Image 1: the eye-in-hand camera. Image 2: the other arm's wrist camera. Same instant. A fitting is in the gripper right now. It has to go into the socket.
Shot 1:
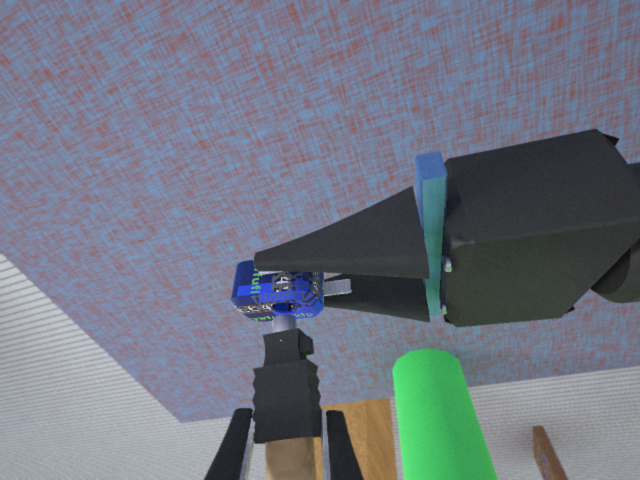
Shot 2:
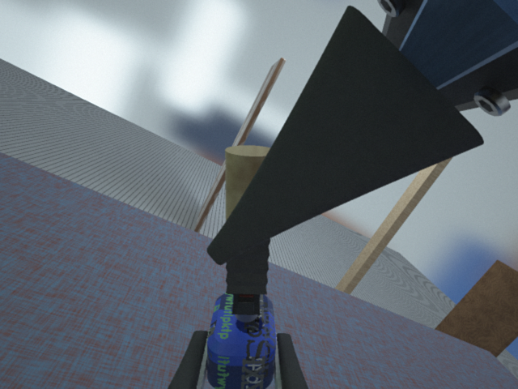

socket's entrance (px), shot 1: (285, 308)
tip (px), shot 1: (284, 318)
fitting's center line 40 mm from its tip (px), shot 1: (290, 454)
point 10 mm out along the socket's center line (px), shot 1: (282, 336)
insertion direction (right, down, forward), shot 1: [0.01, -0.84, 0.54]
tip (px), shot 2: (246, 313)
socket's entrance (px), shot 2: (249, 322)
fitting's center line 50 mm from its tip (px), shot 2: (250, 172)
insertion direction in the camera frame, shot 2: [-0.06, 0.96, 0.26]
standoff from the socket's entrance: 3 mm
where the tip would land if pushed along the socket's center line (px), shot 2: (245, 321)
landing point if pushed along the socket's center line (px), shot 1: (285, 309)
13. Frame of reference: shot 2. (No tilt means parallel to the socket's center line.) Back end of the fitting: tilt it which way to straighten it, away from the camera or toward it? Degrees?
Away from the camera, 7°
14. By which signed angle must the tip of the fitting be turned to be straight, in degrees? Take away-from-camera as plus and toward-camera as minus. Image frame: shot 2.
-7°
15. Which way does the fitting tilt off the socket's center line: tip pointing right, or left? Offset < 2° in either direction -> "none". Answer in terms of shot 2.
none
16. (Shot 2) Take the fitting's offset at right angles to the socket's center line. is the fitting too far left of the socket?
yes
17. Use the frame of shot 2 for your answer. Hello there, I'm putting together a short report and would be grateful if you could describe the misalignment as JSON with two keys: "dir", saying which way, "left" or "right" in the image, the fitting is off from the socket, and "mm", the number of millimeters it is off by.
{"dir": "left", "mm": 1}
